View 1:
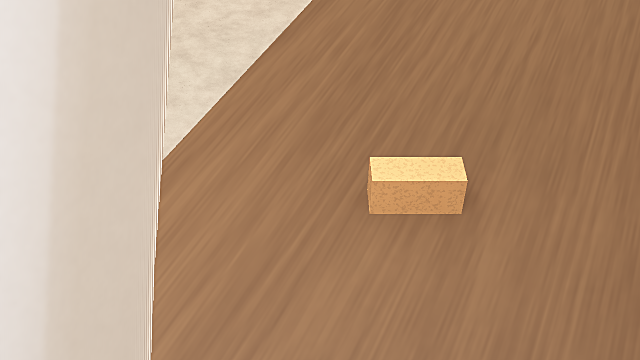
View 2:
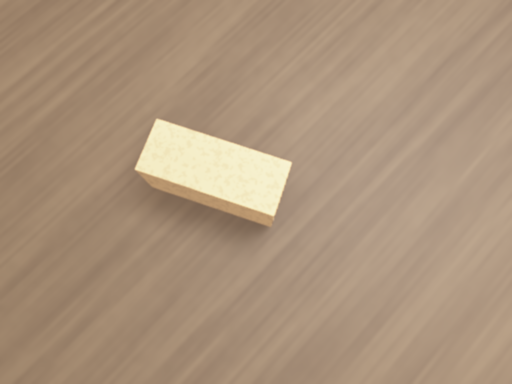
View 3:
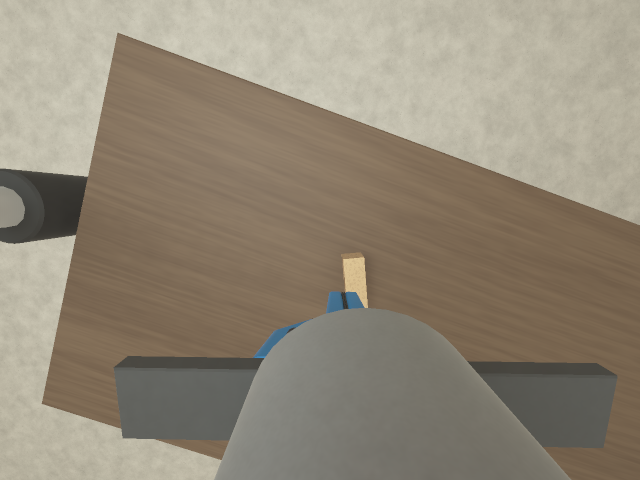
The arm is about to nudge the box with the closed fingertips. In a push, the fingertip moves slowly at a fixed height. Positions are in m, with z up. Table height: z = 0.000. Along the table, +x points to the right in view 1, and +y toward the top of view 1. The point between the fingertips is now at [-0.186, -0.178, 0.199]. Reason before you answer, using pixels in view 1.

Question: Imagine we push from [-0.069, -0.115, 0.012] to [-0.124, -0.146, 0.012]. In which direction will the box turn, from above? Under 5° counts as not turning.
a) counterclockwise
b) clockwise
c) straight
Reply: Center of mass: [415, 185]
Path: [508, 153] to [436, 180]
The line of the push goes through the center of mass.
The fingertip meets that side 54° from head-on, so it slides along it, and the force ends up left of the center of mass.
That turns it clockwise.
Answer: b
